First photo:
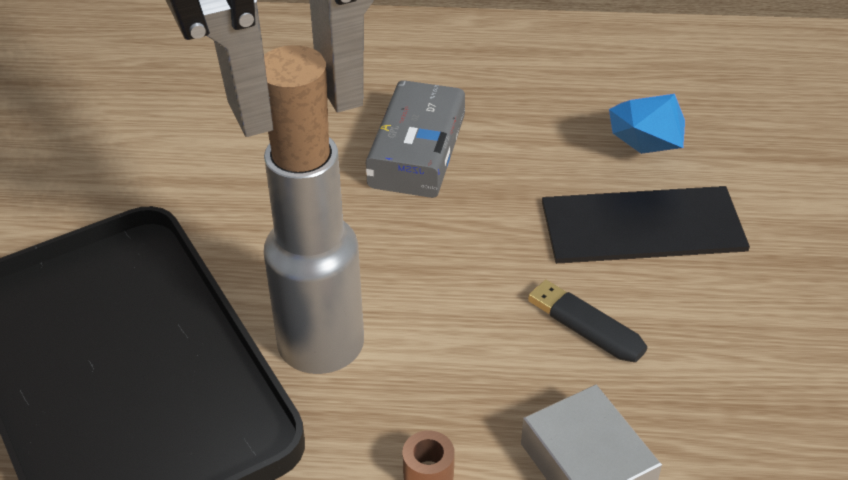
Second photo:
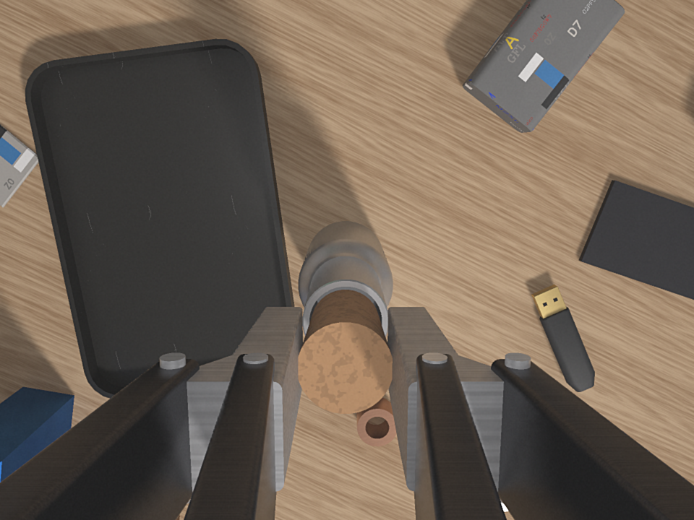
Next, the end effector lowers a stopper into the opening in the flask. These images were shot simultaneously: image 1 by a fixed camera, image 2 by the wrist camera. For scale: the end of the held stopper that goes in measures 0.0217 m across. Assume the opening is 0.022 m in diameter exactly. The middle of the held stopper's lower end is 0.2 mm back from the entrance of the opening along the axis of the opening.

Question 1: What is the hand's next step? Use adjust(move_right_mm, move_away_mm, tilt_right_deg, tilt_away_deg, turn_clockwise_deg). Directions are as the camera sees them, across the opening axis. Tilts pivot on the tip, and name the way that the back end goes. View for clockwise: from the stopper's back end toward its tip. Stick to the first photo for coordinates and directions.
adjust(0.1, 0.1, 0, 0, 0)
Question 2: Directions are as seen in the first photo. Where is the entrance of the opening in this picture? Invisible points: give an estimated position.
(301, 152)
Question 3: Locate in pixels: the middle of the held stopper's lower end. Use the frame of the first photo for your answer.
(300, 152)
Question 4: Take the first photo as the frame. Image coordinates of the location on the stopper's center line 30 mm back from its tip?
(293, 85)
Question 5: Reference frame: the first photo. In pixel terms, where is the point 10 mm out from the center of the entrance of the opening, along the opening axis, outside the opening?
(298, 131)
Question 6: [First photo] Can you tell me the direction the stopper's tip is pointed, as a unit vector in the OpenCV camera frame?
[0.01, 0.70, 0.71]
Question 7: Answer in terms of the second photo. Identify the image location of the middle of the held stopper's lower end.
(345, 322)
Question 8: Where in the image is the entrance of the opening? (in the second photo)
(345, 322)
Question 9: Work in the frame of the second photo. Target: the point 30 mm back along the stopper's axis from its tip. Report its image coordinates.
(345, 356)
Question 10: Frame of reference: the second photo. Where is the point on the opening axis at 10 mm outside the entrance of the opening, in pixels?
(345, 332)
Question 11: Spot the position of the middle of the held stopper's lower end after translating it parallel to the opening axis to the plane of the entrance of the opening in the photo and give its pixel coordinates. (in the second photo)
(345, 322)
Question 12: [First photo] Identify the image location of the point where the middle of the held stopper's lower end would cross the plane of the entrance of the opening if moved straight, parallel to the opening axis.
(300, 152)
